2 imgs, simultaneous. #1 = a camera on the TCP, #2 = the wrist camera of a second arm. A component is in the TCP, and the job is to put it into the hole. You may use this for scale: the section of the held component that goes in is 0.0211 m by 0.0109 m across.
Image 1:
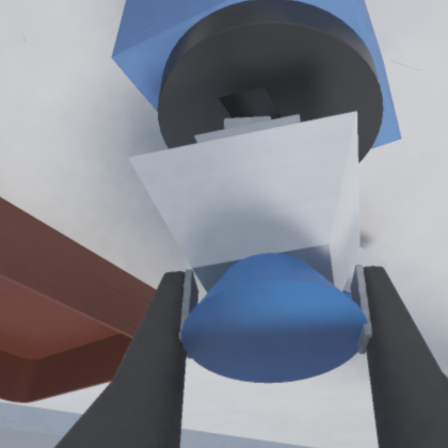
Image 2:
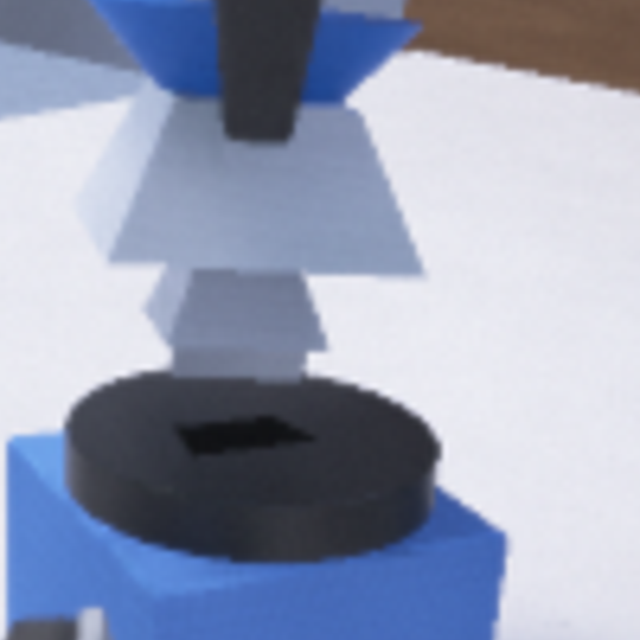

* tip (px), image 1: [254, 144]
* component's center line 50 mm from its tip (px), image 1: [275, 324]
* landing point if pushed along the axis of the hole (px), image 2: [227, 436]
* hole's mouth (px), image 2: [240, 434]
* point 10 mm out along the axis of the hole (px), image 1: [258, 146]
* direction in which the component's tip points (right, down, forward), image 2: [-0.10, 0.92, 0.37]

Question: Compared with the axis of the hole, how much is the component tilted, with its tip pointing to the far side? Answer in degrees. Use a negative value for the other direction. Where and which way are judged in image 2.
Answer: -5

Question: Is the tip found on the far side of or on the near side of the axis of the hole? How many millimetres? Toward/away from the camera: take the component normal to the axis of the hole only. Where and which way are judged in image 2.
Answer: near side, 1.1 mm

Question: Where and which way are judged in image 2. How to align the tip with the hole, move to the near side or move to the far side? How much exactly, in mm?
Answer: far side, 1.1 mm

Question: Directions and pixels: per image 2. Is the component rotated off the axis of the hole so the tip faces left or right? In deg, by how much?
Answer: 0 degrees
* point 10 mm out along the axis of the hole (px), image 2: [244, 375]
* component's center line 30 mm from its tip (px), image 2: [245, 176]
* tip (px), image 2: [231, 369]
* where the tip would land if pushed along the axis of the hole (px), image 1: [254, 114]
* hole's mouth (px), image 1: [258, 120]
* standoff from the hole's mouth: 11.3 mm

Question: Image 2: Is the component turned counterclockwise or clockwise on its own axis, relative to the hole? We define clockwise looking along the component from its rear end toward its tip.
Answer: clockwise

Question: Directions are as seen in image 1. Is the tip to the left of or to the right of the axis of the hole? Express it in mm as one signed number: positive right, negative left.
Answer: -1.0
